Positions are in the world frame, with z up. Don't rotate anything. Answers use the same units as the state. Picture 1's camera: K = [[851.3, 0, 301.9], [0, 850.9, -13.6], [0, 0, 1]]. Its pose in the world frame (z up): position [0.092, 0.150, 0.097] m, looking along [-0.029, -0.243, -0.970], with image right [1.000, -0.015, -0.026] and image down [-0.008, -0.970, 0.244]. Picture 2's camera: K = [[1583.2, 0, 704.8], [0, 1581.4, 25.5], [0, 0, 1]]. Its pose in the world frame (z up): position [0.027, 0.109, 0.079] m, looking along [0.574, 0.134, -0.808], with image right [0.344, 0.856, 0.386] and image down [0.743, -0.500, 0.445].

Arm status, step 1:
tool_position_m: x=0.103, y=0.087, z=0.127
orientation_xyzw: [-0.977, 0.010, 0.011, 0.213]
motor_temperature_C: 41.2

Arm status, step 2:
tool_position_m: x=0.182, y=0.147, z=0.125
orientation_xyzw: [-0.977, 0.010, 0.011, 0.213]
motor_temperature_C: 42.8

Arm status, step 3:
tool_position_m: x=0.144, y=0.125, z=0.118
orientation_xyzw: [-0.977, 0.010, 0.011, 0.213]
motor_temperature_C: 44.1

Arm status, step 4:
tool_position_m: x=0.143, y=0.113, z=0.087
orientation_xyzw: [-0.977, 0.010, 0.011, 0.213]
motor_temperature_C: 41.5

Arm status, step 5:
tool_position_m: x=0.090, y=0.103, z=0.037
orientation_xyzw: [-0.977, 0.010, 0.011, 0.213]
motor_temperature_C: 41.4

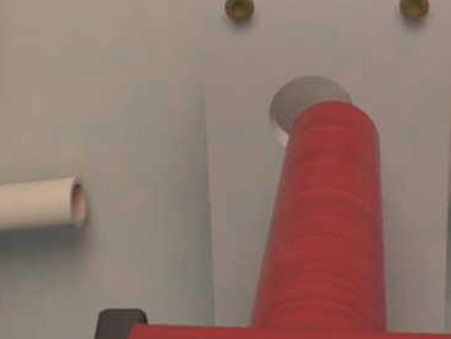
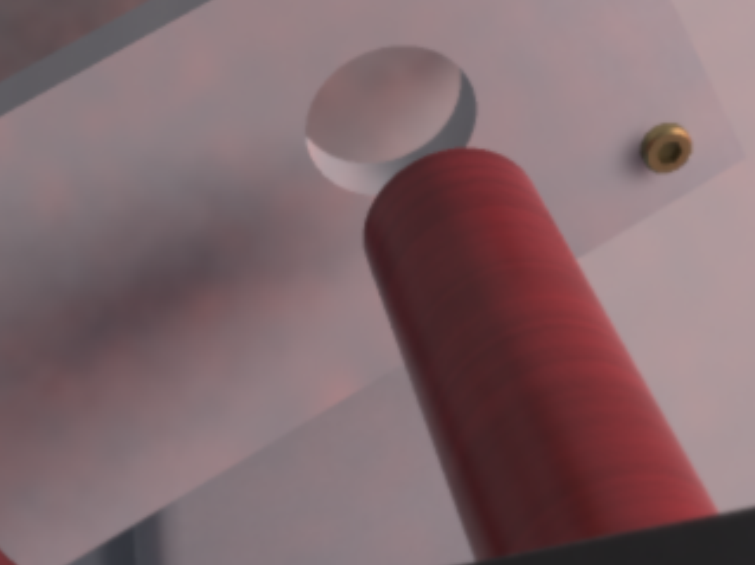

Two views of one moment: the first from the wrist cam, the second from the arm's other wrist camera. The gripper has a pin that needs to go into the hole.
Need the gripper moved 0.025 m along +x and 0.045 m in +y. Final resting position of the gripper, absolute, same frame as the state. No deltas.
x=0.115, y=0.148, z=0.037
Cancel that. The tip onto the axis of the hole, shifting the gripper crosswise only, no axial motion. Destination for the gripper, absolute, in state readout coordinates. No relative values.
x=0.087, y=0.103, z=0.037
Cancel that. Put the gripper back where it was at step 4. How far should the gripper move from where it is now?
x=0.053, y=0.010, z=0.050
